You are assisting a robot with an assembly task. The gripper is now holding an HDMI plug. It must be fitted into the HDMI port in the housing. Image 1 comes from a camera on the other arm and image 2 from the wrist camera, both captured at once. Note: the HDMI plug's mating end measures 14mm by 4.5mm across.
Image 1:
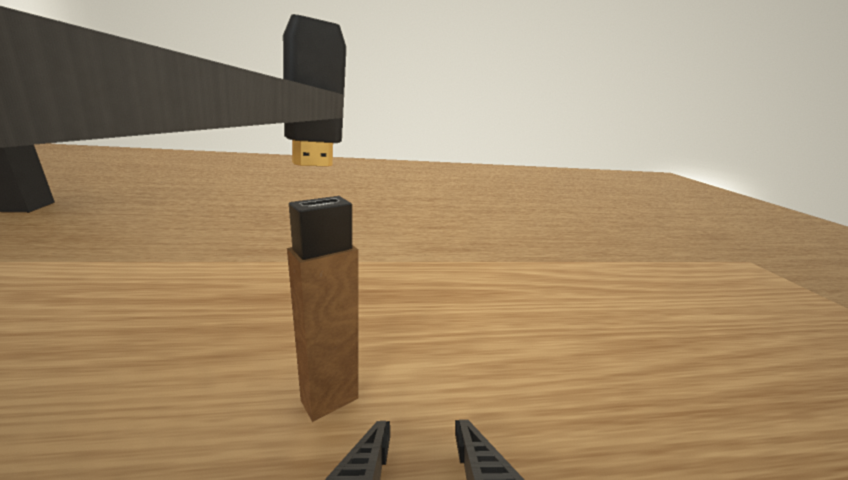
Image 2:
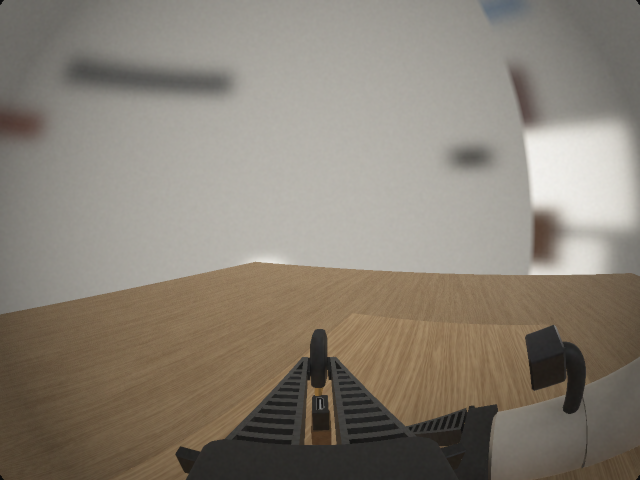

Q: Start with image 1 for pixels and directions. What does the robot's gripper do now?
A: Tilt the HDMI plug's tail end 3.9° to the left, pivoting on its lower end. Roll it 9.1° anticlockwise, as seen from its tail end. Move the HDMI plug 0.21 cm to the right and 0.09 cm further from the camera. Then slide it straight in.
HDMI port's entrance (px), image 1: (320, 202)
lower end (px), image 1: (313, 164)
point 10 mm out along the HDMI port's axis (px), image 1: (319, 177)
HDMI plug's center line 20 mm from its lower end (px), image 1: (314, 107)
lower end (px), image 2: (319, 390)
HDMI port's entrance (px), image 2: (320, 403)
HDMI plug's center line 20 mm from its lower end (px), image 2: (319, 367)
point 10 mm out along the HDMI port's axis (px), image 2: (319, 393)
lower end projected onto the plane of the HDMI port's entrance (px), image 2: (320, 405)
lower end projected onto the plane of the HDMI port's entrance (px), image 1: (315, 203)
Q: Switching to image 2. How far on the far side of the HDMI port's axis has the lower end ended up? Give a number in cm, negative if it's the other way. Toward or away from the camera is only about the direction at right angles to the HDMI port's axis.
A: -0.23
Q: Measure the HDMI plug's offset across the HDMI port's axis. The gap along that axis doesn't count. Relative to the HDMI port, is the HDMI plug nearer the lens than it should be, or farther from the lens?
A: Nearer
